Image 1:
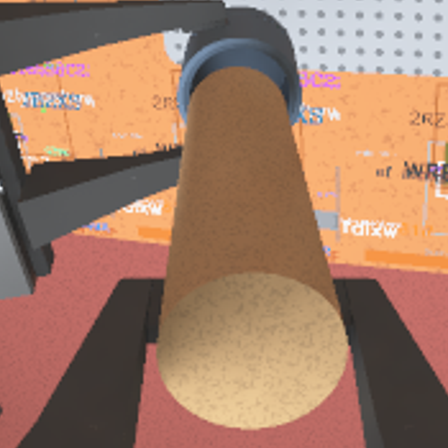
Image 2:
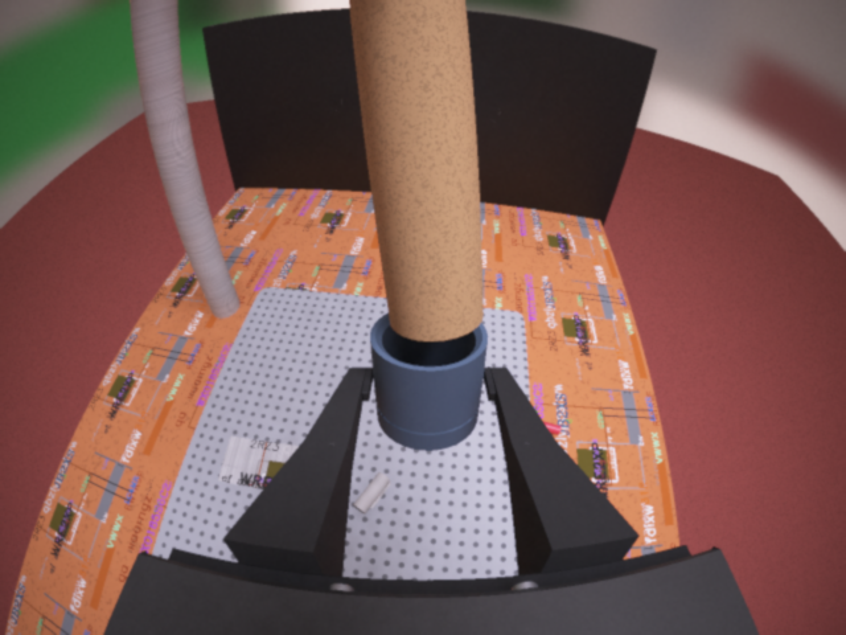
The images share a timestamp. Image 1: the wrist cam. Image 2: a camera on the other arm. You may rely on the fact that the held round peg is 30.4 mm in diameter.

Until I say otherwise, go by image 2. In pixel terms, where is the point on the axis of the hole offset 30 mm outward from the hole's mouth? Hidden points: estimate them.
[430, 249]
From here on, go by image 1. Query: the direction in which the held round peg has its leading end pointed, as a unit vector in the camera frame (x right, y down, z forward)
[-0.02, -0.36, 0.93]
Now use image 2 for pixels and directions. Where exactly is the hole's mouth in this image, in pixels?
[429, 333]
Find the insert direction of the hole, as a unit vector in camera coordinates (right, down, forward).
[-0.01, 0.85, 0.53]
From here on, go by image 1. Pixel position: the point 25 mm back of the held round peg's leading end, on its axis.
[238, 141]
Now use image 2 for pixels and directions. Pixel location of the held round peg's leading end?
[436, 315]
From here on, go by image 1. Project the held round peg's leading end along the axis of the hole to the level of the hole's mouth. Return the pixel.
[237, 104]
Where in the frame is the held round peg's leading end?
[237, 114]
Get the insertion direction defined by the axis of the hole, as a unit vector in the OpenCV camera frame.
[0.00, -0.46, 0.89]
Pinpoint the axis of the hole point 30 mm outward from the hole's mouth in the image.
[239, 137]
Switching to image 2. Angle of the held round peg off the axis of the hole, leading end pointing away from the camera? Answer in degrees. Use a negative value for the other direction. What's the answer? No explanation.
-2
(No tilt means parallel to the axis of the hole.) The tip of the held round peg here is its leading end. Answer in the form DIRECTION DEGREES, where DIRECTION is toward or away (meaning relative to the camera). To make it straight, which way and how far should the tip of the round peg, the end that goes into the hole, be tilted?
away 2
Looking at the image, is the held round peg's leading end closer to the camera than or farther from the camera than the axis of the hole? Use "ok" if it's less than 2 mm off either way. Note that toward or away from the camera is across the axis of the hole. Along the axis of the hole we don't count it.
ok
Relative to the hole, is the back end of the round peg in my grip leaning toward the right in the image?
No
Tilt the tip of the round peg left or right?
Left
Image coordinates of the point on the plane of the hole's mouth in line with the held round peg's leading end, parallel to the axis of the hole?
[435, 335]
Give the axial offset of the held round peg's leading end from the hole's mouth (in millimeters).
7.7
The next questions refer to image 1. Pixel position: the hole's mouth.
[239, 97]
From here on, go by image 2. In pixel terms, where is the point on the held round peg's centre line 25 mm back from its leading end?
[430, 242]
